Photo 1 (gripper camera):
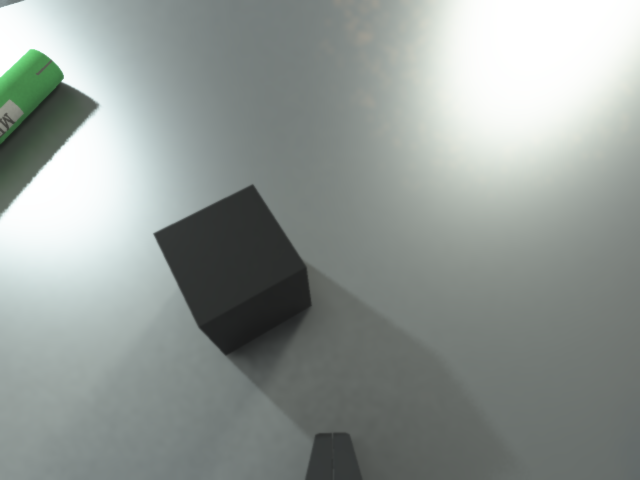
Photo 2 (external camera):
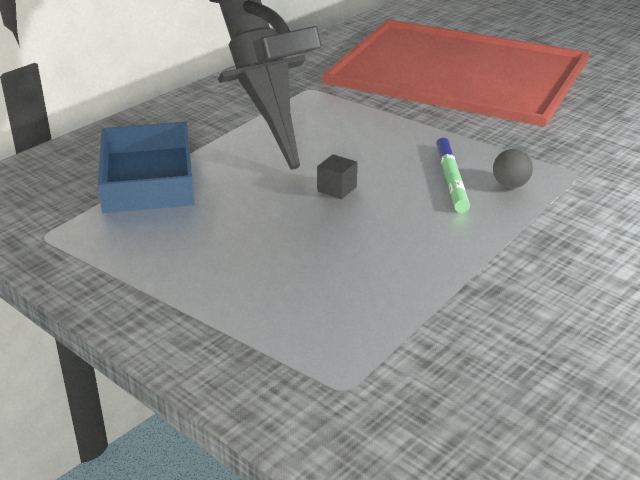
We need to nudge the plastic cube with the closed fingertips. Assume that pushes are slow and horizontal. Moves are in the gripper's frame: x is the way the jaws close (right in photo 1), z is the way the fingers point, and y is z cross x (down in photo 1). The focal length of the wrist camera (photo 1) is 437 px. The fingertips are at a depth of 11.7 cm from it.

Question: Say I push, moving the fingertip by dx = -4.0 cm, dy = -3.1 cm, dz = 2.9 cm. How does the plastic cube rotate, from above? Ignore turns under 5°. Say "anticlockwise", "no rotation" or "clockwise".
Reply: clockwise
